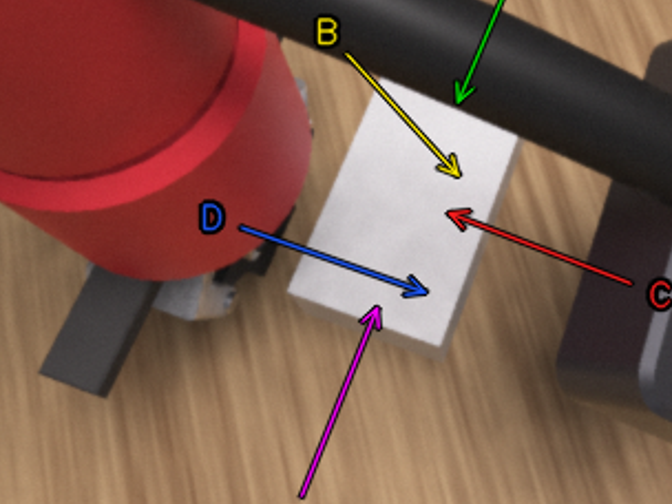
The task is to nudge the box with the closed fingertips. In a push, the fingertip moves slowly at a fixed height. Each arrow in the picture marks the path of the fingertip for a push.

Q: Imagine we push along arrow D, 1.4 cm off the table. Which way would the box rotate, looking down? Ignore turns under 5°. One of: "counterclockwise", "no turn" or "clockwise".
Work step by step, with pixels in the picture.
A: The push goes from (241, 227) to (424, 292).
In the picture, it goes mostly right.
The center of mass is at (418, 204).
The push's line passes below the center of mass.
Pushing right, below the center of mass, turns it counterclockwise.
Answer: counterclockwise
